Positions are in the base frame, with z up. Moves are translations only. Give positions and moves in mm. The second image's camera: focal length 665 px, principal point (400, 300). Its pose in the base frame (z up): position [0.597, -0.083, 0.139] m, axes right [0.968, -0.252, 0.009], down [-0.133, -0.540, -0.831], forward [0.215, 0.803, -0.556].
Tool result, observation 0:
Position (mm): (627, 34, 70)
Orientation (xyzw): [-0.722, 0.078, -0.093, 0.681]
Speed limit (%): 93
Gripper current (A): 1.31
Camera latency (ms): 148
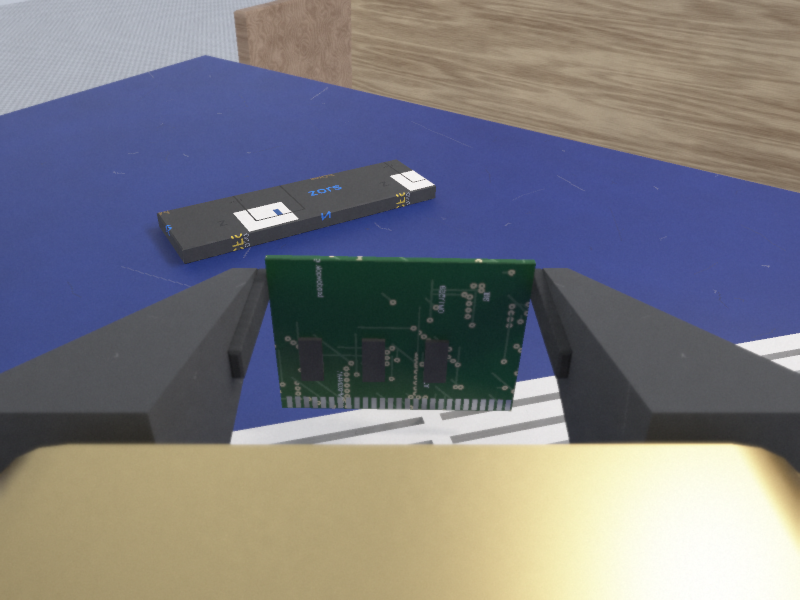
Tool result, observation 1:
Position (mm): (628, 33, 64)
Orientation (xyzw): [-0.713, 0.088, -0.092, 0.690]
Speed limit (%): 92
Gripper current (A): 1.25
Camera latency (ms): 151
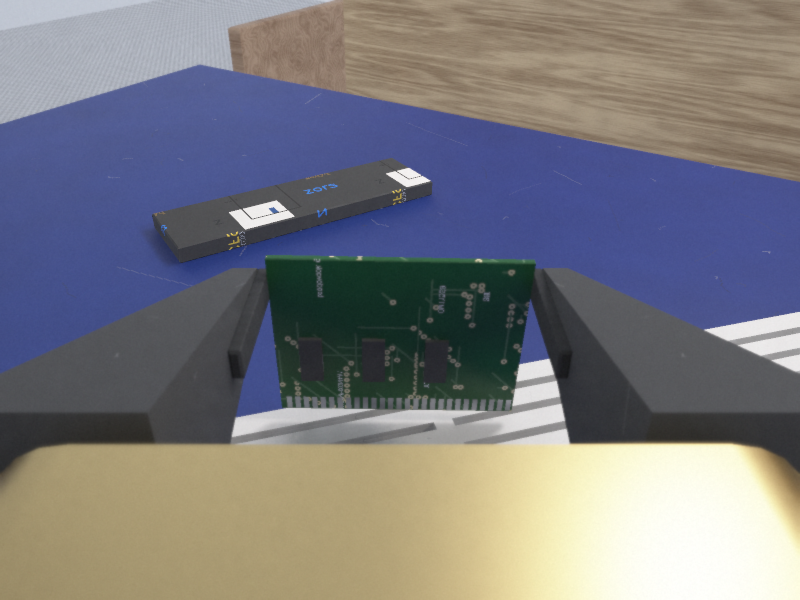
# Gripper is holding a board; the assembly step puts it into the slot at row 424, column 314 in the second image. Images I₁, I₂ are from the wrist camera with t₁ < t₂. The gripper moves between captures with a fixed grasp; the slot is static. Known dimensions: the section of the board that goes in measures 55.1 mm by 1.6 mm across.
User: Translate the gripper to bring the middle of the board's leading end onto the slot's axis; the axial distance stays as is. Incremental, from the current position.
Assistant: (-20, 3, 0)

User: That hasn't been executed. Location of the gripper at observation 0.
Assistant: (627, 34, 70)

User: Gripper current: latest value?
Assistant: 1.25 A
